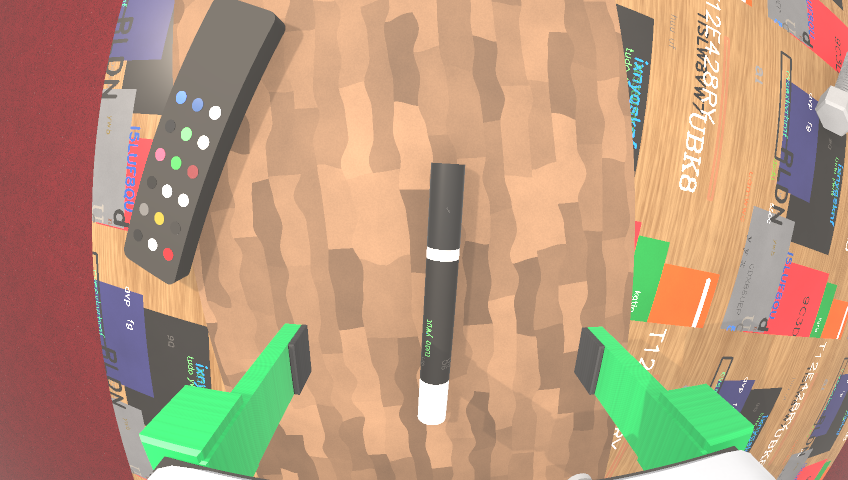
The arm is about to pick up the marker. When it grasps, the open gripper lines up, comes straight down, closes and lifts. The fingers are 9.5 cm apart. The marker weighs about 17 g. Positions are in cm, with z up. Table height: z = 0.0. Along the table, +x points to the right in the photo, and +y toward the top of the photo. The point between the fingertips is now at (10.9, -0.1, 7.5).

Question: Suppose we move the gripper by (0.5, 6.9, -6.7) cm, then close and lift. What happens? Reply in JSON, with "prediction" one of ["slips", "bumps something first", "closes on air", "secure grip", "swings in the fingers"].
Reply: {"prediction": "secure grip"}

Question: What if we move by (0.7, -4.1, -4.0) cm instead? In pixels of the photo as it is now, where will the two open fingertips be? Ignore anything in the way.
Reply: (354, 386) and (549, 386)

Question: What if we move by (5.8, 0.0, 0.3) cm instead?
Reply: (478, 354) and (704, 339)

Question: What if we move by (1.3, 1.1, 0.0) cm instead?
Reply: (343, 320) and (613, 319)

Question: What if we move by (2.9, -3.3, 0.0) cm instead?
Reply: (395, 425) and (627, 412)
